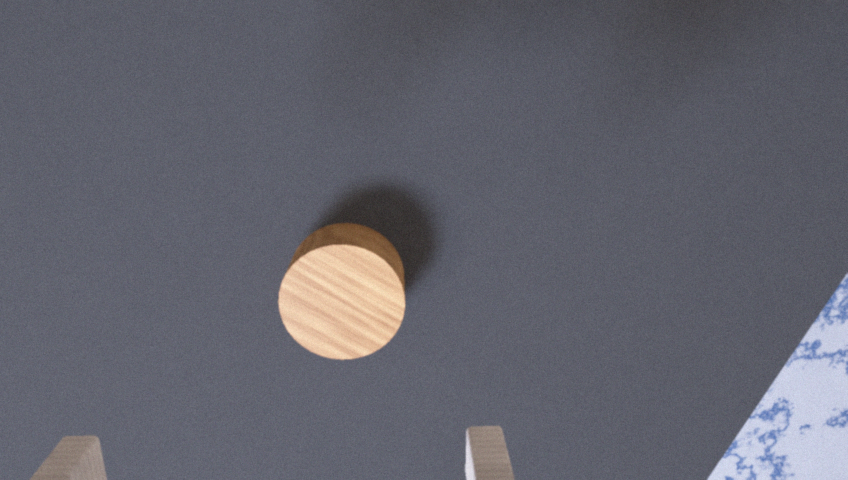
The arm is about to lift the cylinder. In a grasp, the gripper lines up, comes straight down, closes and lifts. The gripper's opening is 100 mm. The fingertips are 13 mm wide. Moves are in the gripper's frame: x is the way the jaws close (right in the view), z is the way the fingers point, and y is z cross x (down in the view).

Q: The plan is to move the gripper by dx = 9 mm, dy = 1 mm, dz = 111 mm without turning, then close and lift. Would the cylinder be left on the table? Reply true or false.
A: false

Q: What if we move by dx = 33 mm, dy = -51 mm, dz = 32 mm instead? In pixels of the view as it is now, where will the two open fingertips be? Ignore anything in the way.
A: (233, 246) and (566, 241)

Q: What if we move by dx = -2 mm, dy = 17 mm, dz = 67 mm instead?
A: (181, 382) and (442, 377)

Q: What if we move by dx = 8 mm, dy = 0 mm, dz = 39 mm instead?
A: (178, 382) and (477, 376)

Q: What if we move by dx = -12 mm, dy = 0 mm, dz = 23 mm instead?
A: (97, 411) and (421, 404)
